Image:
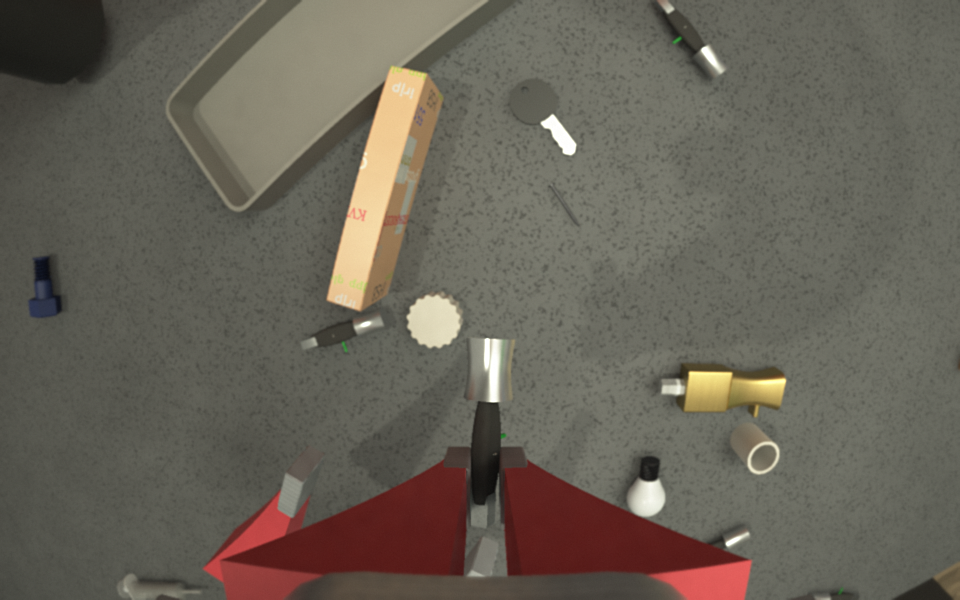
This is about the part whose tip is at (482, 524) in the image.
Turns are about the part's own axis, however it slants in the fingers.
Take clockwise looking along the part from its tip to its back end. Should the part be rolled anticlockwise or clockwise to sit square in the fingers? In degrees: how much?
clockwise, 27 degrees
